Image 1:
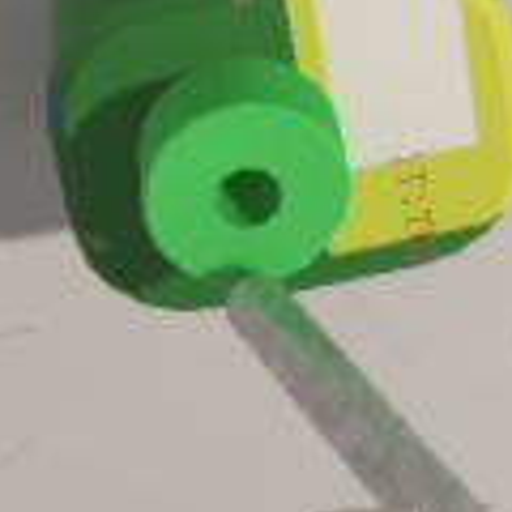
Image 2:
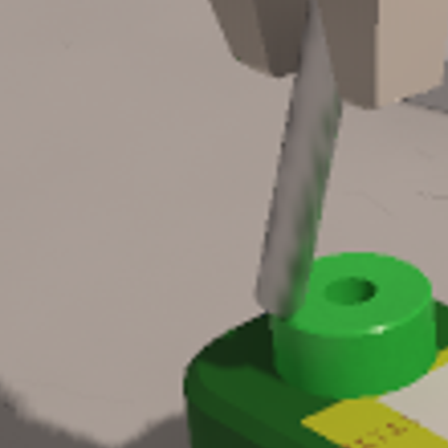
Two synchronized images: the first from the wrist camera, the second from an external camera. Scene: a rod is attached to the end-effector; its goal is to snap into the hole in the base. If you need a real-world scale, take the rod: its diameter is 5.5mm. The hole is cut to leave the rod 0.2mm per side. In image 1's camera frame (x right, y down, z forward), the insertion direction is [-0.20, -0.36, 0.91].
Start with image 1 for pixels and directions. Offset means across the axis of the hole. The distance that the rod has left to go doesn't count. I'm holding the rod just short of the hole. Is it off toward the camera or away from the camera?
It's off away from the camera.
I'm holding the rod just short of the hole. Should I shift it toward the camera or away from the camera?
I should shift it toward the camera.
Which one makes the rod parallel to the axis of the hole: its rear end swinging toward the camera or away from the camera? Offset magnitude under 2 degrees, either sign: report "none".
none
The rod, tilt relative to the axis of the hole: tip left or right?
left
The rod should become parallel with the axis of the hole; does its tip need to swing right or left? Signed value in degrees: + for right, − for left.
20.6
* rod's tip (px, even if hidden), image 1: (252, 299)
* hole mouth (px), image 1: (248, 198)
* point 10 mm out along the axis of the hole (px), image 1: (257, 264)
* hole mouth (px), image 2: (350, 291)
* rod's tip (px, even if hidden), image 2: (279, 299)
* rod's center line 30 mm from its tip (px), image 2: (316, 105)
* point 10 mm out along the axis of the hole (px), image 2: (342, 212)
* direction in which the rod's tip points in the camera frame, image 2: [-0.28, 0.61, 0.74]
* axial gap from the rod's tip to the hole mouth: 2.1 mm
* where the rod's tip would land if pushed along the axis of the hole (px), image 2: (280, 316)
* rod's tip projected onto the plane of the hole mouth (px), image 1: (250, 285)
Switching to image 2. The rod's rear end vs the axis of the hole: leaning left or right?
right
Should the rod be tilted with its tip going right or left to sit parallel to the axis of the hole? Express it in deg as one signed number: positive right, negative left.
11.5
